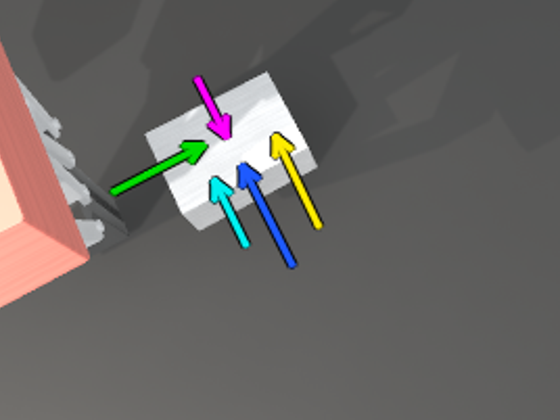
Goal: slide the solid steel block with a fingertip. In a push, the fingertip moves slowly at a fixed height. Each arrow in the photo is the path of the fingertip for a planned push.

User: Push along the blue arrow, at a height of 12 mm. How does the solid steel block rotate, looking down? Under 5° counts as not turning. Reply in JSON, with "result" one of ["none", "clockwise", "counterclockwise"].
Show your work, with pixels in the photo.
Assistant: The push goes from (292, 264) to (242, 166).
In the photo, it goes mostly up.
The center of mass is at (233, 151).
The push's line passes through the center of mass.
Pushing up, through the center of mass, slides it with almost no turn.
Answer: {"result": "none"}
